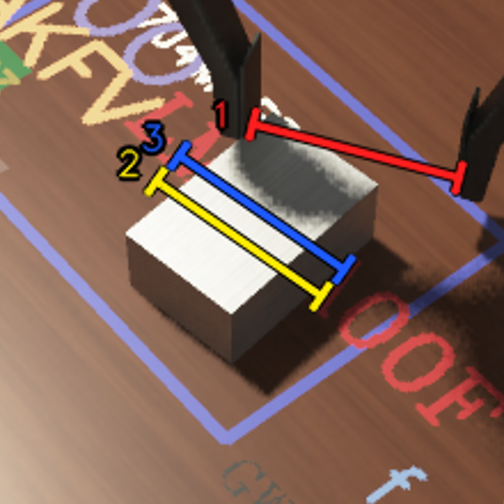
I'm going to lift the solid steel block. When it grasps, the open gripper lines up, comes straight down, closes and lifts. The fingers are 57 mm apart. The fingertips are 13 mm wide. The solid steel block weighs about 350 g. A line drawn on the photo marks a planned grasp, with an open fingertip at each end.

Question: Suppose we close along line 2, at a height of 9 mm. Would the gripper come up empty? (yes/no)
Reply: no
